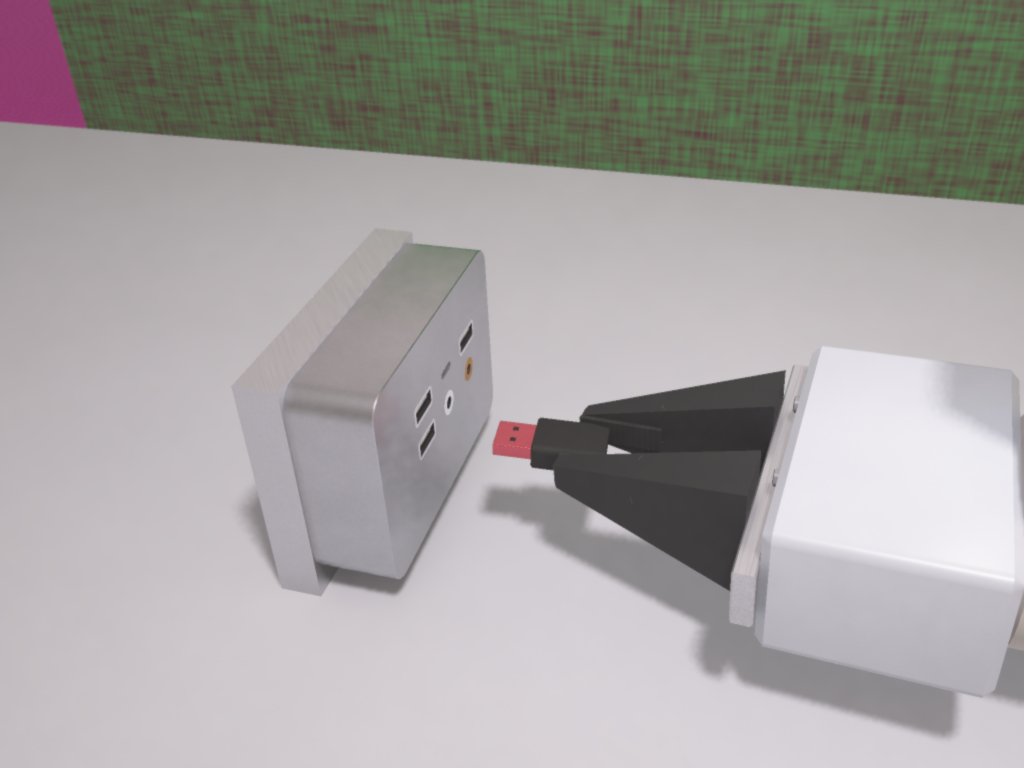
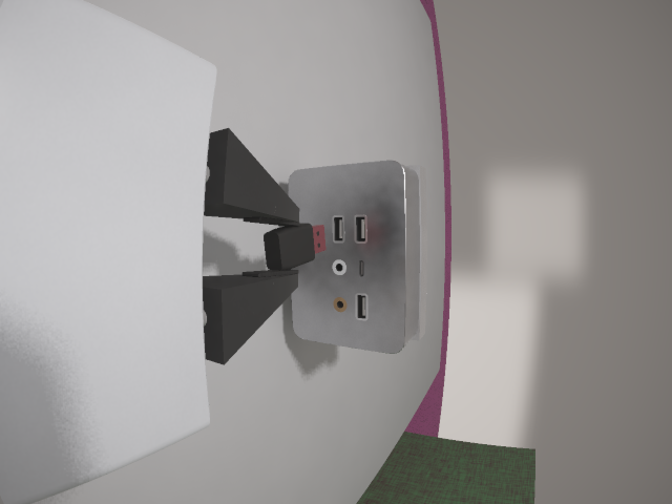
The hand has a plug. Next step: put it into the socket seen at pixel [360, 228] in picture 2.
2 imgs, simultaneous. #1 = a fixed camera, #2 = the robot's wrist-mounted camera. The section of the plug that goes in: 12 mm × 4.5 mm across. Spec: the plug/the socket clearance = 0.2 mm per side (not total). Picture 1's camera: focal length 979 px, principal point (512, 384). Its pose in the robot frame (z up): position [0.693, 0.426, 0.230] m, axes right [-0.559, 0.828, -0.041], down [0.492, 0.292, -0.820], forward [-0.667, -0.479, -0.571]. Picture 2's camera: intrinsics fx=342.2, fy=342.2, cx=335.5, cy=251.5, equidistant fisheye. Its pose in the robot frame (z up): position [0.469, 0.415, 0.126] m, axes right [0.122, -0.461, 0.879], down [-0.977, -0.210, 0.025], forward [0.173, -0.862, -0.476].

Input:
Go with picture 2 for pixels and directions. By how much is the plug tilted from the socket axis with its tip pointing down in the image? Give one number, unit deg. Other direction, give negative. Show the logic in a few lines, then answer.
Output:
Tip at (321, 237)
30 mm back along its center line: (279, 249)
If it were straight, that would be at (282, 241)
The difference has a component of 7.8 px down in the image
At about 2.54 px/mm, that's 7.8 / 2.54 = 3.1 mm
Its back end leans asin(3.1 / 30) = 6° that way, so its tip points up in the image
Answer: -6

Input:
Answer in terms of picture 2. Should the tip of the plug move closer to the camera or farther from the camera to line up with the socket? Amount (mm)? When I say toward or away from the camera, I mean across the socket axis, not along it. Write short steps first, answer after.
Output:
Picture 2: tip at (321, 237), socket at (360, 228)
Picture 1: tip at (496, 437), socket at (423, 406)
Let g be the gap along the axis, d the offset away from picture 2's camera, and s the offset downward in picture 2
s ≈ 2.3 mm
In picture 2 it looks 18.6 mm out along the axis: 0.41 g + 0.91 d - 0.01 s = 18.6
In picture 1 it looks 23.5 mm out along the axis: 0.94 g + 0.23 d + 0.25 s = 23.5
Solving: g = 21.8 mm, d = 10.7 mm
Answer: 10.7 mm closer

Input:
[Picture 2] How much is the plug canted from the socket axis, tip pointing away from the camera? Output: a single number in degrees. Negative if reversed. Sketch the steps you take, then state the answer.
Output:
If it were straight, the plug would be seen about 31° from end-on
It's seen about 35° from end-on
Its back end leans 35 - 31 = 4° farther from the camera, so its tip points closer to the camera
Answer: -4
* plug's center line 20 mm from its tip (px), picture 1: (560, 445)
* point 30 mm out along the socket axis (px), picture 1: (517, 420)
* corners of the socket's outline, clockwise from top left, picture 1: (430, 388), (431, 401), (417, 425), (415, 411)
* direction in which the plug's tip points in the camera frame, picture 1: [-0.98, -0.11, 0.14]
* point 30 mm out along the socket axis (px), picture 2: (331, 231)
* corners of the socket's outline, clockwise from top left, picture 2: (356, 216), (365, 216), (365, 241), (356, 241)
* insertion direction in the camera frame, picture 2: [0.48, -0.09, 0.87]
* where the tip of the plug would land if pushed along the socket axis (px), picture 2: (342, 235)
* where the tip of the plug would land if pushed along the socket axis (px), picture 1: (430, 427)
